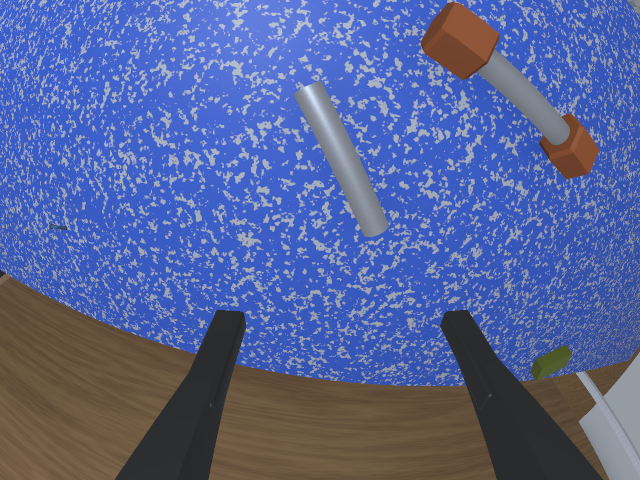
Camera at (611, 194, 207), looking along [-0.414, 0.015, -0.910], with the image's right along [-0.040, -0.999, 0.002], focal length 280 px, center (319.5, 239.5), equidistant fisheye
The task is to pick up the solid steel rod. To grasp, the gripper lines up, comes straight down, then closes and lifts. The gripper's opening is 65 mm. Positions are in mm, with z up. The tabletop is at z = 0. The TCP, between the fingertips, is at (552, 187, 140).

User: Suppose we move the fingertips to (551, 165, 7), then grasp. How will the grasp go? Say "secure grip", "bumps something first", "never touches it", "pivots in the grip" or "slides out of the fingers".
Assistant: pivots in the grip

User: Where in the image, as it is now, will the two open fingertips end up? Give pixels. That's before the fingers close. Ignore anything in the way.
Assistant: (316, 200) and (401, 203)

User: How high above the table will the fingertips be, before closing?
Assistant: 7 mm

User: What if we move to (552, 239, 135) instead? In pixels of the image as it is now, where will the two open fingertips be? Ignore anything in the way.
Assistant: (128, 304) and (288, 319)

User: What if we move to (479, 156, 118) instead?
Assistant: (338, 391) and (448, 382)

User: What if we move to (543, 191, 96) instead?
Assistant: (261, 271) and (397, 273)

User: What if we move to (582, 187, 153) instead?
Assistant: (210, 256) and (481, 259)
